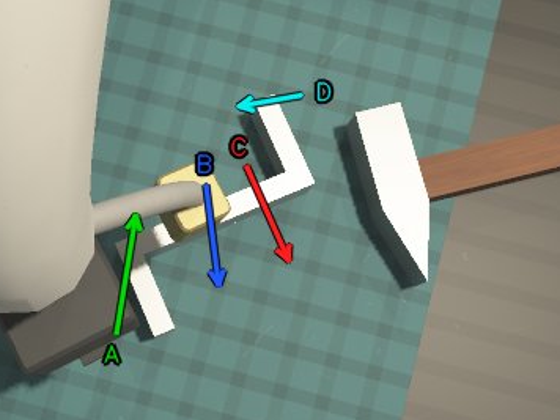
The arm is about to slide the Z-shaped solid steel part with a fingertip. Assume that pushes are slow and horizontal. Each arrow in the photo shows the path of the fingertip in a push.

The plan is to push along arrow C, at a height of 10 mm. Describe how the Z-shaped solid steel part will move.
It slides, and turns clockwise by about 35° (seen from above).

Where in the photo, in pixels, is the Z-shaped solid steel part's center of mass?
(214, 217)

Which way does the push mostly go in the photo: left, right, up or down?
down
